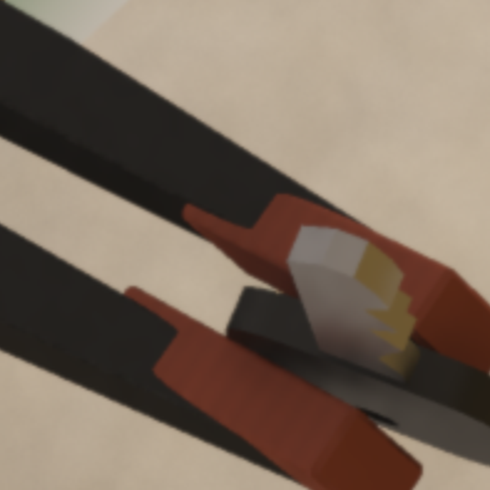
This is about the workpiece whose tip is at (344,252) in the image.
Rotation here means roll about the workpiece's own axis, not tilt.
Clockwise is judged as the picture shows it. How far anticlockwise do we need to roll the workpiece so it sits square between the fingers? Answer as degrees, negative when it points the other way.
-12
